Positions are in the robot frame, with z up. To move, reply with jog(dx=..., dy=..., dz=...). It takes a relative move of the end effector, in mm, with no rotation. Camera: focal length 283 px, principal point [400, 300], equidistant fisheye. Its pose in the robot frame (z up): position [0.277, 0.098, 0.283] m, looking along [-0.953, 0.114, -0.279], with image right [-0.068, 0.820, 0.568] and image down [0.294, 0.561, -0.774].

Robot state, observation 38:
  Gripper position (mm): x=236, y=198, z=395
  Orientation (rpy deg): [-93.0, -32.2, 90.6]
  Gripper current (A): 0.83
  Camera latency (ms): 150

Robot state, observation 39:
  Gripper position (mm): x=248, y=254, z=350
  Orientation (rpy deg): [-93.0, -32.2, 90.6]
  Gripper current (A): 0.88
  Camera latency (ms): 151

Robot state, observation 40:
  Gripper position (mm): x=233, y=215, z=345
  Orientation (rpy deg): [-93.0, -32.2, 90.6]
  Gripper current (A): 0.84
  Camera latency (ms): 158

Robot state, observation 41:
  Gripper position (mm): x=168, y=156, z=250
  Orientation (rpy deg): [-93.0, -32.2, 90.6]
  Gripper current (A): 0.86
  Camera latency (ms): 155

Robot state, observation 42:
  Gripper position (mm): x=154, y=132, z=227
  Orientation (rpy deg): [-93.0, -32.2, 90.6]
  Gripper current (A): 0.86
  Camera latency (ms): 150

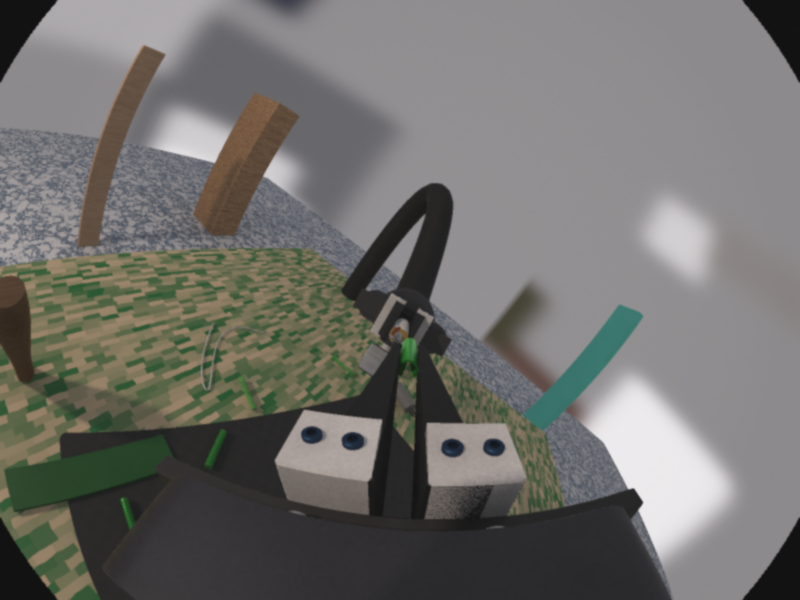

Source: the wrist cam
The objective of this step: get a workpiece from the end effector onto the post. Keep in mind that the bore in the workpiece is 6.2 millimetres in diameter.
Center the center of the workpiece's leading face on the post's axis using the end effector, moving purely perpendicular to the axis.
jog(dx=0, dy=-7, dz=-5)
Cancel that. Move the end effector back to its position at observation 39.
jog(dx=94, dy=122, dz=123)
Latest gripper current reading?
0.86 A
